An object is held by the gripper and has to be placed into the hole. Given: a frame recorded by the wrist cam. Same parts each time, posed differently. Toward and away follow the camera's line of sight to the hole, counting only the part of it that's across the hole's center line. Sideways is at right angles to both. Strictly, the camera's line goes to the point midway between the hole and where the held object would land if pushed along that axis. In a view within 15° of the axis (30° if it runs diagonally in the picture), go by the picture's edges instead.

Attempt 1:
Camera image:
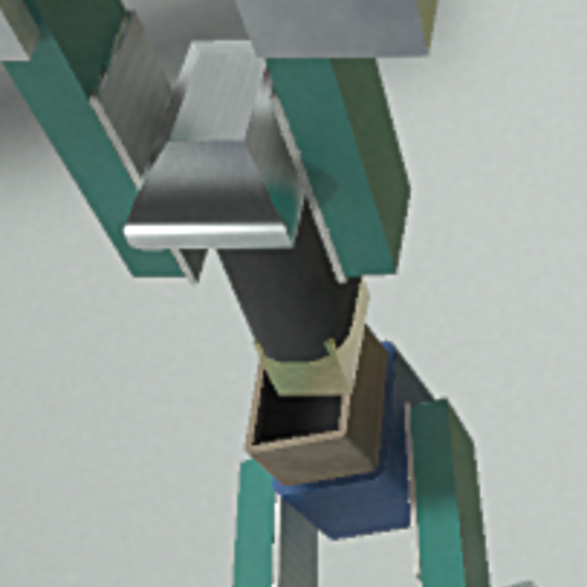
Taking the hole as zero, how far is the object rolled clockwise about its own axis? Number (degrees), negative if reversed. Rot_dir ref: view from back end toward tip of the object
4

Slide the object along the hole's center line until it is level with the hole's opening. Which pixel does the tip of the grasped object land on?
(361, 386)

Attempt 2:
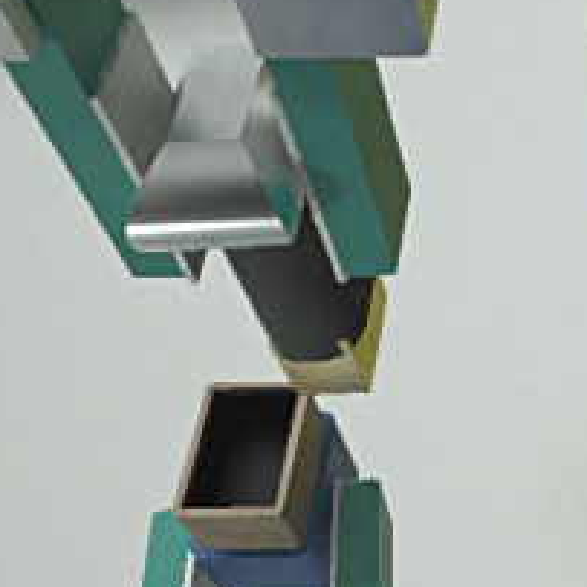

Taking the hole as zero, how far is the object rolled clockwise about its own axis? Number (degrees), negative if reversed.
0

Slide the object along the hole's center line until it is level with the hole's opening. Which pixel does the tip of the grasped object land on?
(371, 408)

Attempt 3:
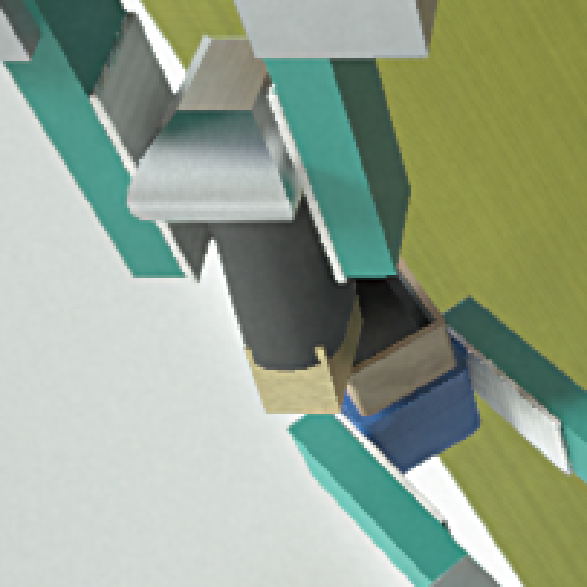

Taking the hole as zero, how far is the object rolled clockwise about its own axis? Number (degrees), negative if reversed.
35

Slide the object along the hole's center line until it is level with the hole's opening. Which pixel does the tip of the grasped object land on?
(319, 374)

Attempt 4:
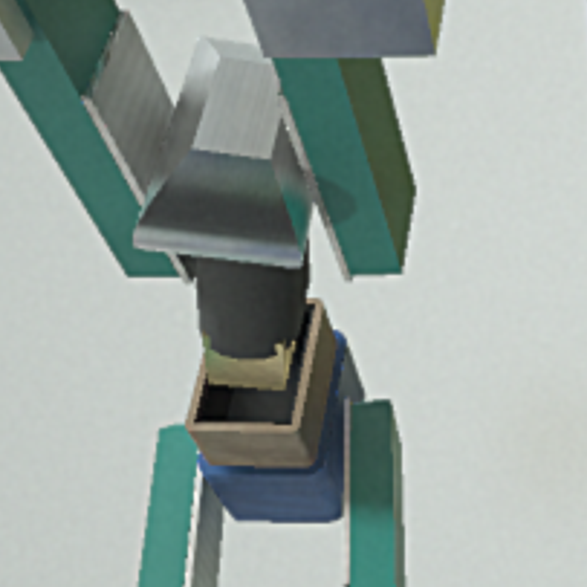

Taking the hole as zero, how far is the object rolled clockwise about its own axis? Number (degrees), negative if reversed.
0

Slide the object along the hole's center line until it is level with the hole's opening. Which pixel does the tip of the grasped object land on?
(269, 361)

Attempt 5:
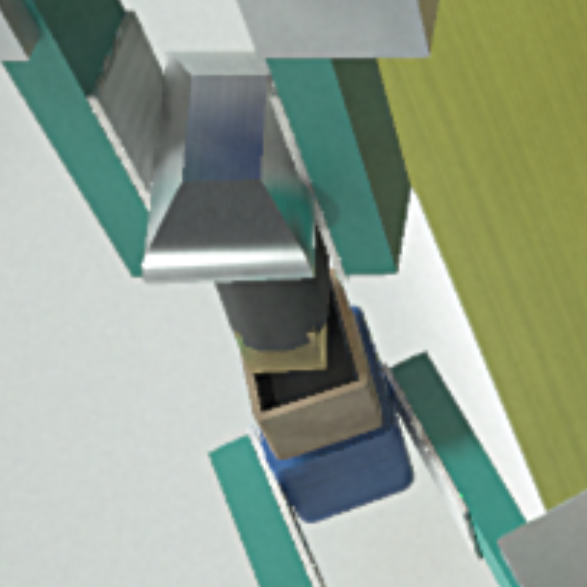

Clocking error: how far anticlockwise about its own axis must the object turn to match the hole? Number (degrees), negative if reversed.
15

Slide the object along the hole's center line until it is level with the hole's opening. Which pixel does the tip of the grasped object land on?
(294, 327)

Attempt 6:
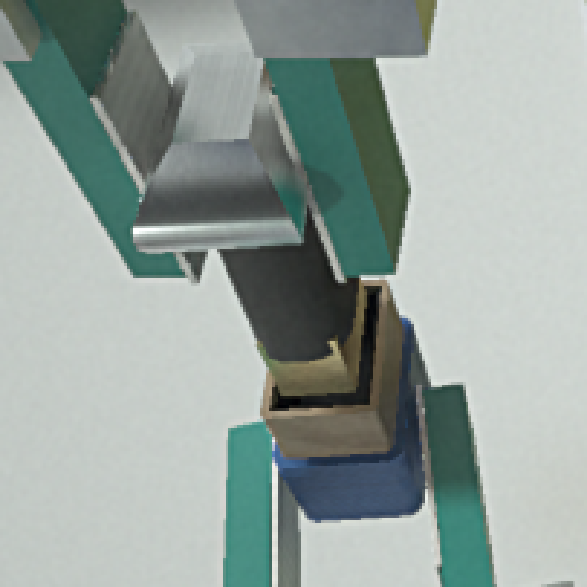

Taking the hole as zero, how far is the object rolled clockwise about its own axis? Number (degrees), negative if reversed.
0

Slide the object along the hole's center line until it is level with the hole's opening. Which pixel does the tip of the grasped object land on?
(327, 347)

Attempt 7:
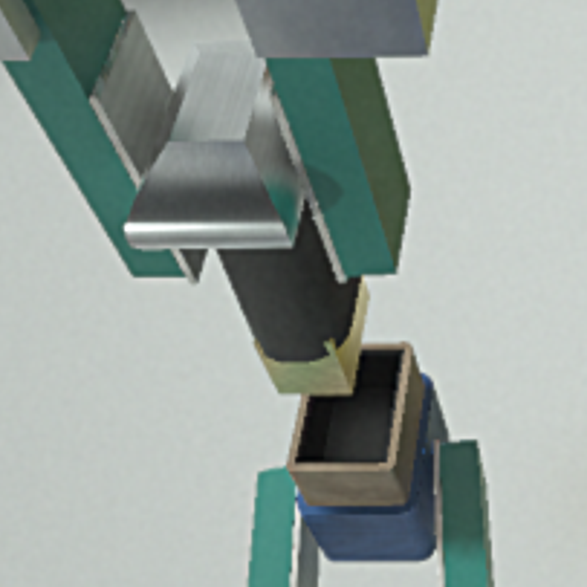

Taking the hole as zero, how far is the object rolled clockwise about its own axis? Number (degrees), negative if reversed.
0

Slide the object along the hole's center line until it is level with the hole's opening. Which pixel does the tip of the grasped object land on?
(351, 404)
